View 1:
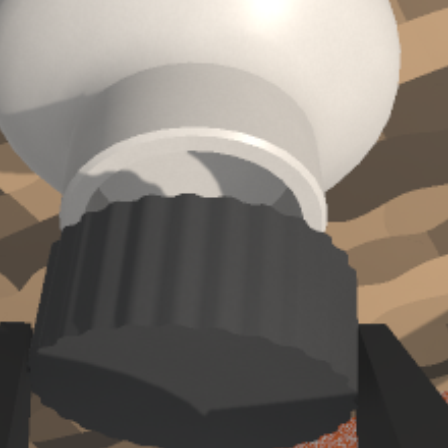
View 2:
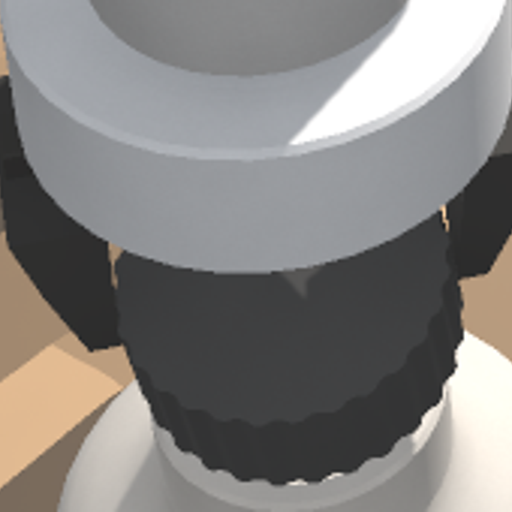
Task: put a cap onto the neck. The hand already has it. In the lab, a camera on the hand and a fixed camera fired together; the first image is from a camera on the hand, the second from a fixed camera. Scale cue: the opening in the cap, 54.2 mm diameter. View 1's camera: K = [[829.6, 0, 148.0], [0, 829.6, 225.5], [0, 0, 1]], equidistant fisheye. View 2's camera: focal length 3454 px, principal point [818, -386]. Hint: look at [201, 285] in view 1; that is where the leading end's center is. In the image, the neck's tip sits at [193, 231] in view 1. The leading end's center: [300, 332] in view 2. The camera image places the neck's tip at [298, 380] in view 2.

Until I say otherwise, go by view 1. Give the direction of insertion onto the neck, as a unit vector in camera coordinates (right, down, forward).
[0.03, -0.75, 0.66]

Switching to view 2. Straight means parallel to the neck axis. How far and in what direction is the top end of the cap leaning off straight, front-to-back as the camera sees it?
8° toward the camera

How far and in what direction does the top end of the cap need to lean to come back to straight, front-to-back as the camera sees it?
8° away from the camera

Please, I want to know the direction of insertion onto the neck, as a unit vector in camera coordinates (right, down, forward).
[-0.02, 0.74, 0.67]

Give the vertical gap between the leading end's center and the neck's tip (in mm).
13.5 mm

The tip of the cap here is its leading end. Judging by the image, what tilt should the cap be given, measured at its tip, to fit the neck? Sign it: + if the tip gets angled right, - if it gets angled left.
-4°

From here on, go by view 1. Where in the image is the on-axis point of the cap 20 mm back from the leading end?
[192, 383]

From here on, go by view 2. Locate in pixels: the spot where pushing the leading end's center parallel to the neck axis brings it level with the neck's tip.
[306, 377]

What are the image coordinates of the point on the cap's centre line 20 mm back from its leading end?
[284, 278]

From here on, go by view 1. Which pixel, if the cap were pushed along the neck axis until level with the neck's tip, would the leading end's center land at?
[201, 230]

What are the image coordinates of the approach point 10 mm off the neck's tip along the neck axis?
[193, 271]

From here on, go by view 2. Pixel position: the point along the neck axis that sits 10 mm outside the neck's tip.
[293, 346]

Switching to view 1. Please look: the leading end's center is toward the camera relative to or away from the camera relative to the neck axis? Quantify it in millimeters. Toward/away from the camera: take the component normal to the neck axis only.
0.0 mm
